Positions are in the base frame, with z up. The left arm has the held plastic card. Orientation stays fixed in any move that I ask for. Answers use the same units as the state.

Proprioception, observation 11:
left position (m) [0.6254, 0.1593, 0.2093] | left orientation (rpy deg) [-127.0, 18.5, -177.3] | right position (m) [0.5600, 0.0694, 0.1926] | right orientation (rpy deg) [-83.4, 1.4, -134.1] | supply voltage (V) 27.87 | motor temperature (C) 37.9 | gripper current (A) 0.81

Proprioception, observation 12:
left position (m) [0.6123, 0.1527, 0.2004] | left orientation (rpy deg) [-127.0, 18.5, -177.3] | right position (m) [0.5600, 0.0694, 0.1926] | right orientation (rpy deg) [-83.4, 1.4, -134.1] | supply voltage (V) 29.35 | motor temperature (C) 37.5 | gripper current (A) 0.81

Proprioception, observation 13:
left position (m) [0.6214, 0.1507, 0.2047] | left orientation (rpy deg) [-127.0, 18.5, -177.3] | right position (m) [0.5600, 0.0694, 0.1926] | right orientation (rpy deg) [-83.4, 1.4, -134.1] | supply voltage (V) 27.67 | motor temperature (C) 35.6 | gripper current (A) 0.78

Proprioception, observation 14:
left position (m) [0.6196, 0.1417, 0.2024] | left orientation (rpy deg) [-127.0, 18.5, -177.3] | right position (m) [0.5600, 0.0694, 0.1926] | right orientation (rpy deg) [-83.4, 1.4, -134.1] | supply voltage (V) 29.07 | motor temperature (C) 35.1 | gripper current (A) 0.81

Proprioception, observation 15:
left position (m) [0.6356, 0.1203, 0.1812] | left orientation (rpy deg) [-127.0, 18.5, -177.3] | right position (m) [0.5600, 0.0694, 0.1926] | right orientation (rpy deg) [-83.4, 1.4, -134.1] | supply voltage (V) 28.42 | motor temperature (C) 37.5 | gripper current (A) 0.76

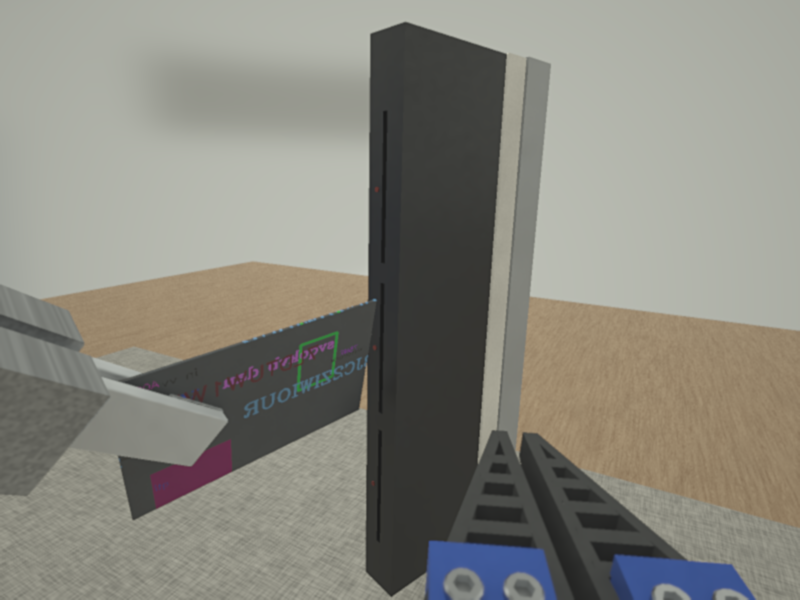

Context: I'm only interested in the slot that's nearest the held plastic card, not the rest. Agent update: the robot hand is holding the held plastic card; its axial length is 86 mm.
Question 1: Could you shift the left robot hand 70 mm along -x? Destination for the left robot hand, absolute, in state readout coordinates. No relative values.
[0.5656, 0.1203, 0.1812]
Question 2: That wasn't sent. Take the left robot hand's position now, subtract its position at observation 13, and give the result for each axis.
[0.0142, -0.0304, -0.0235]
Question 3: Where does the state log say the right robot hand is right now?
[0.5600, 0.0694, 0.1926]
